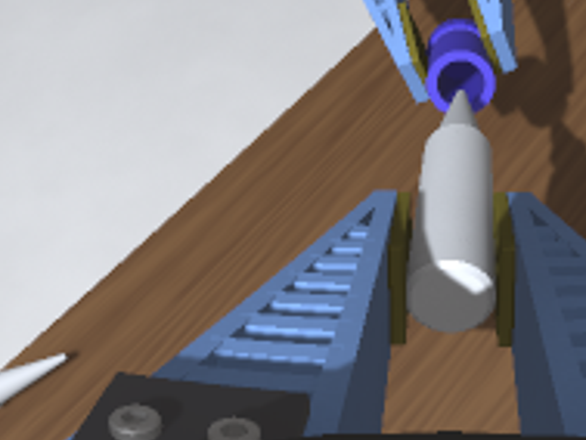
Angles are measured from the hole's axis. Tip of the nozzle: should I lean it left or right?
Left.

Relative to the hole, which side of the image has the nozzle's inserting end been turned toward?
Right

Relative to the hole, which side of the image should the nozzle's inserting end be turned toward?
Left

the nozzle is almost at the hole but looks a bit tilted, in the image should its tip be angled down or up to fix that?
its tip should be angled down.
